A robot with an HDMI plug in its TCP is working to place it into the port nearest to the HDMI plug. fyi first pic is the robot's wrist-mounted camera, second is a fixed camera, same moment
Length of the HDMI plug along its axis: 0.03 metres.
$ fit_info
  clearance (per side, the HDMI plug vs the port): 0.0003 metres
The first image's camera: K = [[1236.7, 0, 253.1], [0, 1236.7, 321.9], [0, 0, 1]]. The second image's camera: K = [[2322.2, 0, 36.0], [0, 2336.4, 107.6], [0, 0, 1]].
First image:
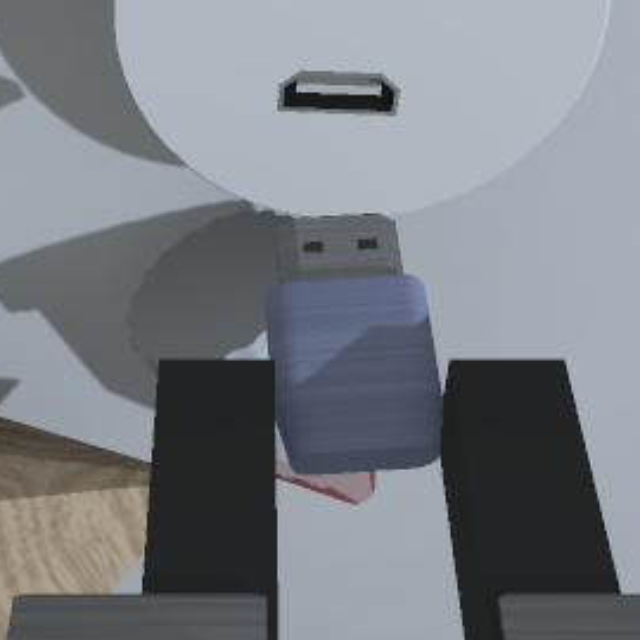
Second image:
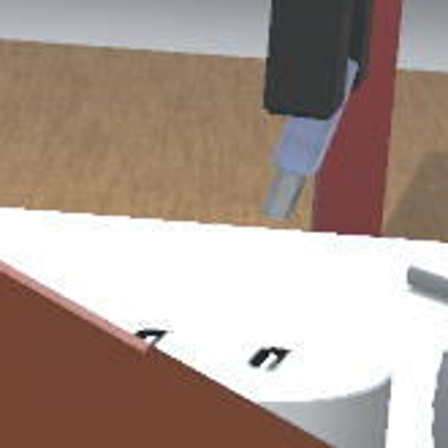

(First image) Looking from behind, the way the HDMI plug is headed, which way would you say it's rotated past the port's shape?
Counterclockwise.
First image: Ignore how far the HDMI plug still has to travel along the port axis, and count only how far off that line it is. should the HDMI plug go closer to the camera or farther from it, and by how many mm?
farther from the camera, 0.6 mm
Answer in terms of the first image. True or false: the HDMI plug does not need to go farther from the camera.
False
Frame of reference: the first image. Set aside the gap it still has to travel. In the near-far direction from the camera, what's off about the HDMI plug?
It's too near the camera.
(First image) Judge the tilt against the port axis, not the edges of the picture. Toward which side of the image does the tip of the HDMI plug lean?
Left
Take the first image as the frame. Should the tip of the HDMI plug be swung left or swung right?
It should be swung right.
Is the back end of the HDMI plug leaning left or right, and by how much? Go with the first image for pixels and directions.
Right, 2°
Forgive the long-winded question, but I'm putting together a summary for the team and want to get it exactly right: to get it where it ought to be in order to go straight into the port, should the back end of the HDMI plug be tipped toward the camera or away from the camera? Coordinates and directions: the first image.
Toward
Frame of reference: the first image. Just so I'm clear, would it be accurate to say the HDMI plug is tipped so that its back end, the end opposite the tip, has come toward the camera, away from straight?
No
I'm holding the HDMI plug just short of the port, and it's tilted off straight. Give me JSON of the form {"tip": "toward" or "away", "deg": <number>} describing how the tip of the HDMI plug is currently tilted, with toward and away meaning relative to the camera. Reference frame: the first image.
{"tip": "toward", "deg": 17}
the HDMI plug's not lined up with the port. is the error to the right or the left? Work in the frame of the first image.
to the left
